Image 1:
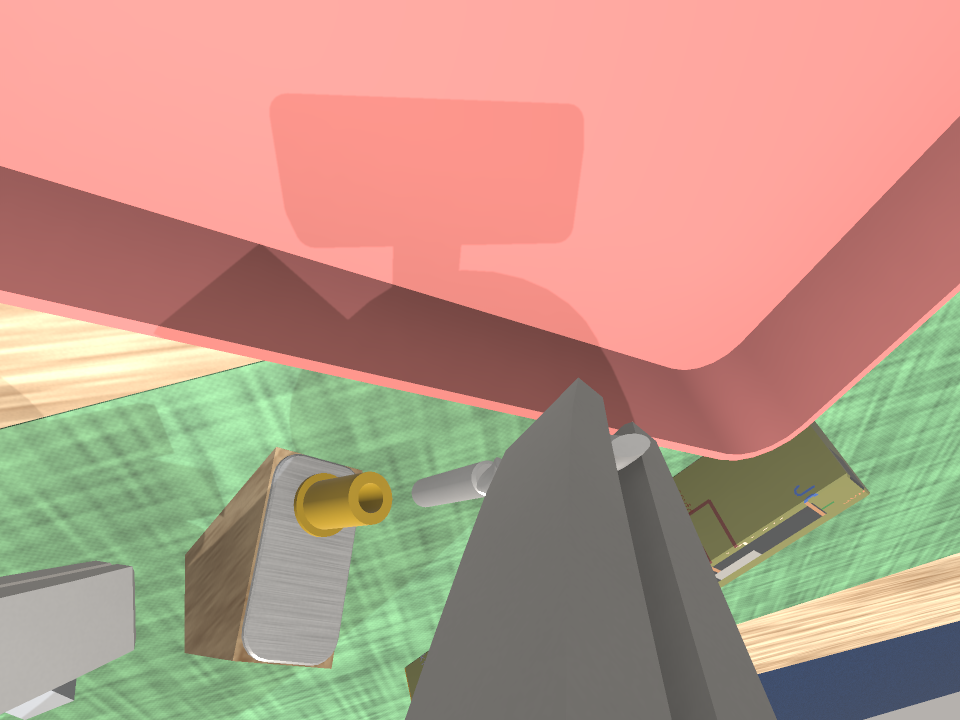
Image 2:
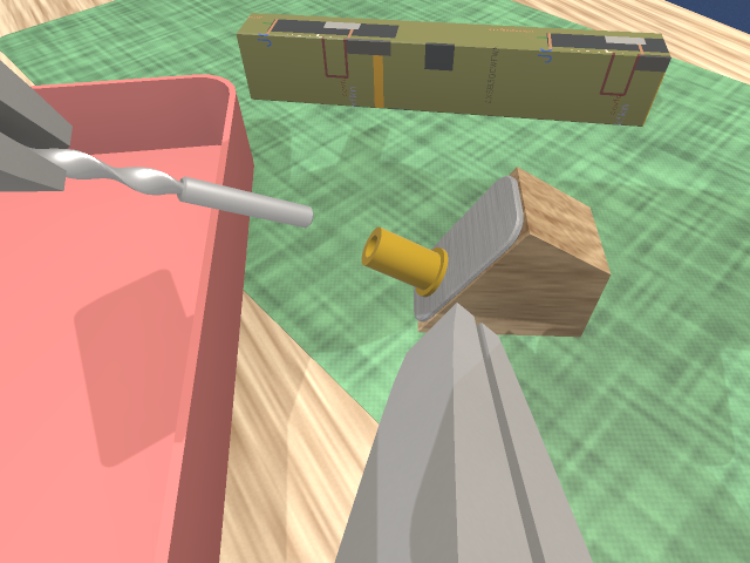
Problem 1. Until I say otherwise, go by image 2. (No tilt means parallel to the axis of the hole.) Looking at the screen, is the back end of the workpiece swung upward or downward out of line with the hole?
downward
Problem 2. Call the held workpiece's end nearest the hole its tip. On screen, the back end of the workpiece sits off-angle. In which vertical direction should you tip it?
Up
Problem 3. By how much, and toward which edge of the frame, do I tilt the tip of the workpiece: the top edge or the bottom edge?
10° toward the bottom edge
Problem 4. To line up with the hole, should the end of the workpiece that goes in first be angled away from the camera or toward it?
toward
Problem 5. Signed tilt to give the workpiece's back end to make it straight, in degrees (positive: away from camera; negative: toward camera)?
+17°
